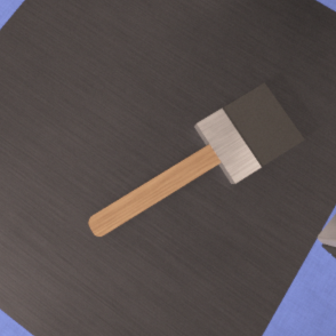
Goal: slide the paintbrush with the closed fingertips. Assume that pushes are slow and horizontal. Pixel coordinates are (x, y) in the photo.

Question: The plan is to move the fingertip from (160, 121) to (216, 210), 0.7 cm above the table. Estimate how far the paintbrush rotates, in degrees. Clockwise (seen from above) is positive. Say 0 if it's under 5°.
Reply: -40
